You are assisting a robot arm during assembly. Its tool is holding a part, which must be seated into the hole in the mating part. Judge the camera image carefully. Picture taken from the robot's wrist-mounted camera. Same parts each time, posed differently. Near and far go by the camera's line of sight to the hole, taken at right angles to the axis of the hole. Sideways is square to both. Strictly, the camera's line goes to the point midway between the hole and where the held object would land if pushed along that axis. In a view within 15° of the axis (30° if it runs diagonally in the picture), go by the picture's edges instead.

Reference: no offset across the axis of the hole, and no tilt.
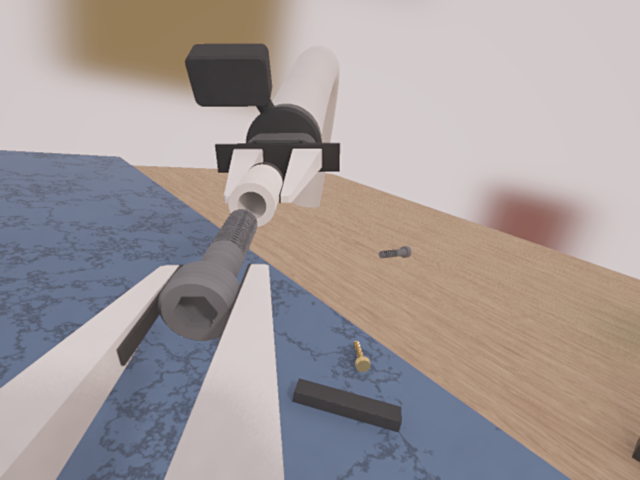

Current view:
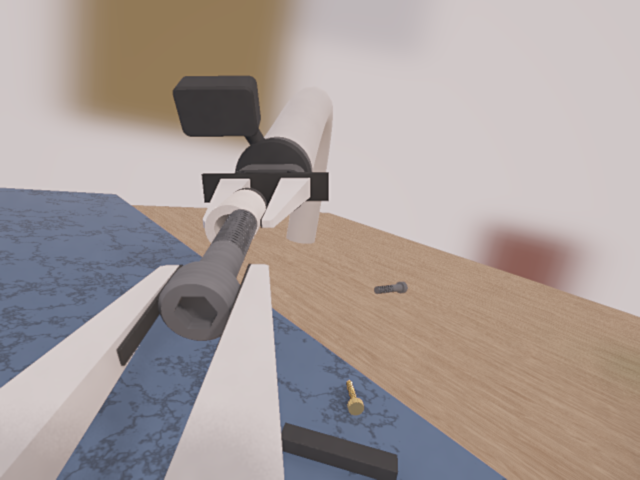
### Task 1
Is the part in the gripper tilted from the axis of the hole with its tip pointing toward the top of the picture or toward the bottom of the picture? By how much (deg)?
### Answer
6° up
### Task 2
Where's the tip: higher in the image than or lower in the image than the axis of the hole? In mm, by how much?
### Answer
5.2 mm higher
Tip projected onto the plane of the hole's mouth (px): [247, 217]
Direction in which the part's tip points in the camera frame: [-0.01, -0.40, 0.91]
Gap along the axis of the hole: 9.2 mm

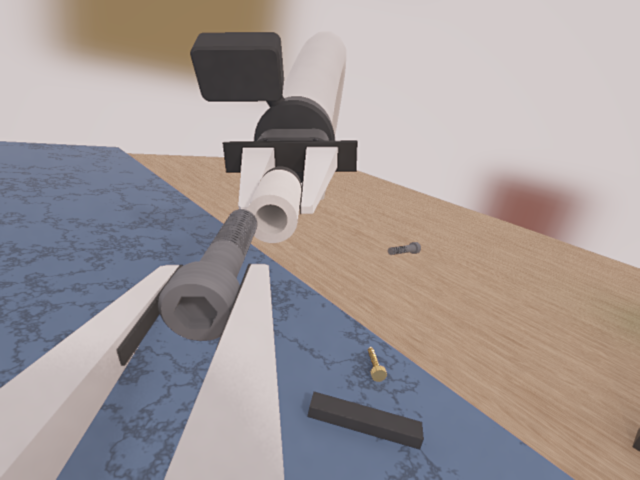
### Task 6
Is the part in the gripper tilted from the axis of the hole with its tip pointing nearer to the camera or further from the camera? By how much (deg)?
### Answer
2° further
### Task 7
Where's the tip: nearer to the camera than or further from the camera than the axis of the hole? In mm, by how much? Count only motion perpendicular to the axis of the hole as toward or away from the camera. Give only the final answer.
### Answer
4.5 mm further
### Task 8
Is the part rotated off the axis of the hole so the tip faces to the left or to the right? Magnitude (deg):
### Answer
1° right
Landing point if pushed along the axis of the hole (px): [244, 220]
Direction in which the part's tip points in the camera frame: [-0.01, -0.40, 0.91]
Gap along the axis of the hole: 2.5 mm

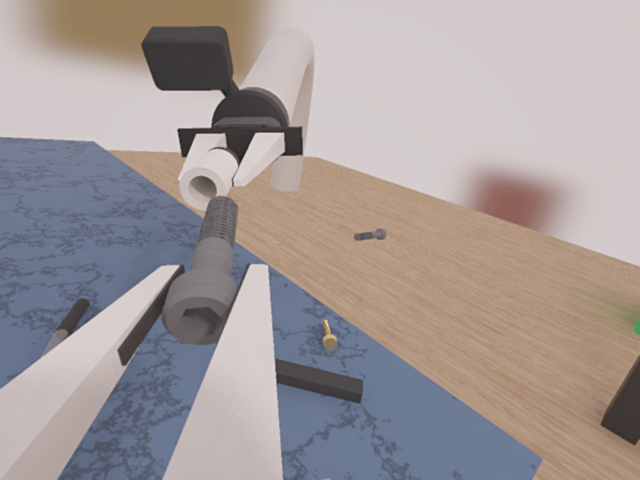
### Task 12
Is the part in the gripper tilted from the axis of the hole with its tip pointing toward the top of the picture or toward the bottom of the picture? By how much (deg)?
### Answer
6° up
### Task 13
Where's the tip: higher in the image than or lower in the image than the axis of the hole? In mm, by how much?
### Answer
2.1 mm higher
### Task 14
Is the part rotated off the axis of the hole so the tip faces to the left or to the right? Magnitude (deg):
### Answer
5° left
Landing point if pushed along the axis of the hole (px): [236, 184]
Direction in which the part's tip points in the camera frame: [-0.13, -0.53, 0.84]
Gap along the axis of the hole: 30.3 mm

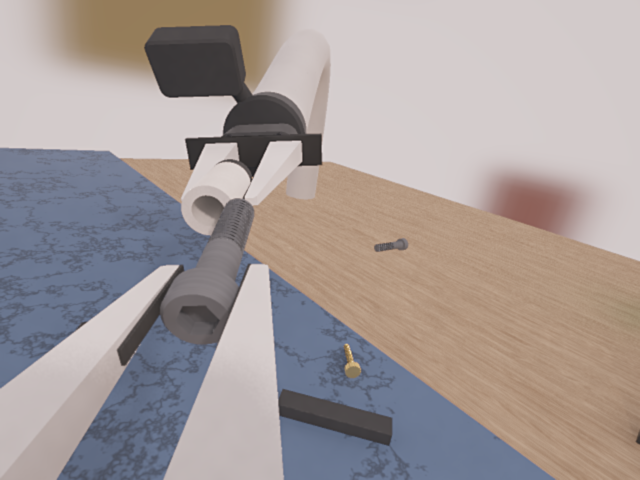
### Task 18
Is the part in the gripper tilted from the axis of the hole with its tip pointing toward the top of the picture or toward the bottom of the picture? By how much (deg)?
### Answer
5° up
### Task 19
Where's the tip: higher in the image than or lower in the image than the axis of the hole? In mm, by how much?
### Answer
0.3 mm higher
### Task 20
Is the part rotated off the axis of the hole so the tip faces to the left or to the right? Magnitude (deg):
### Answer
1° left
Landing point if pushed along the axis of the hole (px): [240, 210]
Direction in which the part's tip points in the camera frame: [-0.02, -0.51, 0.86]
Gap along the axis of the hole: 1.3 mm

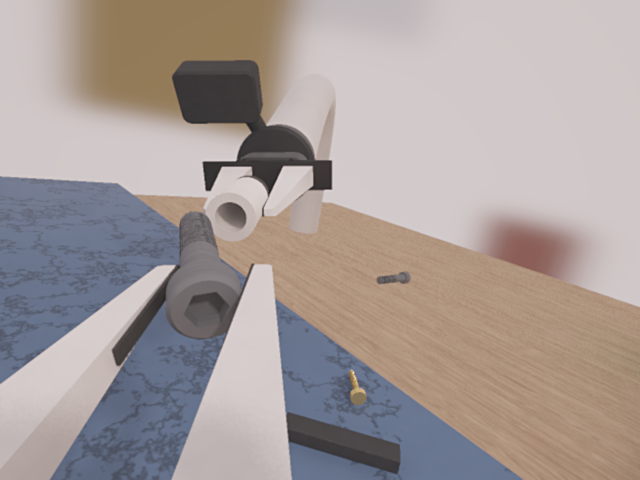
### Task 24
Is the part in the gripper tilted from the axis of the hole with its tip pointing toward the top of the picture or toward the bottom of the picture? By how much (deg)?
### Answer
4° up
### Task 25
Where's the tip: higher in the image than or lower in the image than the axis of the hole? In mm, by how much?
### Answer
0.4 mm lower
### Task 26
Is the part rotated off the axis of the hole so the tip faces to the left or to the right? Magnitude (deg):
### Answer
20° left
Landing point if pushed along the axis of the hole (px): [202, 218]
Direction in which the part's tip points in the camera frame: [-0.34, -0.38, 0.86]
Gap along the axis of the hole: 9.6 mm

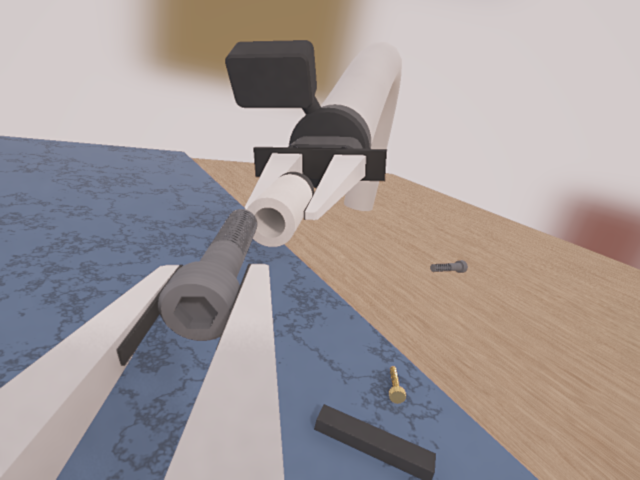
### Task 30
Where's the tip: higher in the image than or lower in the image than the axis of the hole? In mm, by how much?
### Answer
0.5 mm higher
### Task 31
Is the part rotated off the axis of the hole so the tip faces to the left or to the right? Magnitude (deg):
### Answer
10° left
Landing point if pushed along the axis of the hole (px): [245, 220]
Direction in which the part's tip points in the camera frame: [-0.01, -0.40, 0.91]
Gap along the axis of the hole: 2.8 mm

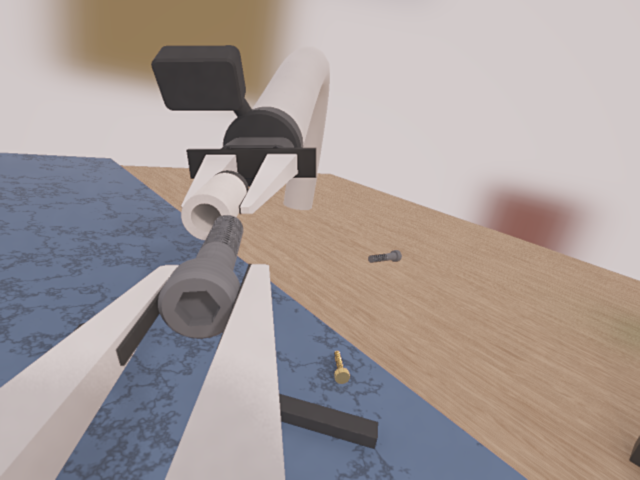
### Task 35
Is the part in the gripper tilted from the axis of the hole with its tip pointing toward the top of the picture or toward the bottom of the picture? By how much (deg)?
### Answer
3° down
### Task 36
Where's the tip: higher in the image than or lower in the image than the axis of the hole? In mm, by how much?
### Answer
0.4 mm lower
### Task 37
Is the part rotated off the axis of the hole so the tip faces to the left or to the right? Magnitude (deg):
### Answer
6° left
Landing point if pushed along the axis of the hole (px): [234, 218]
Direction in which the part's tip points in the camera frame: [-0.11, -0.35, 0.93]
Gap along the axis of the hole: 11.0 mm
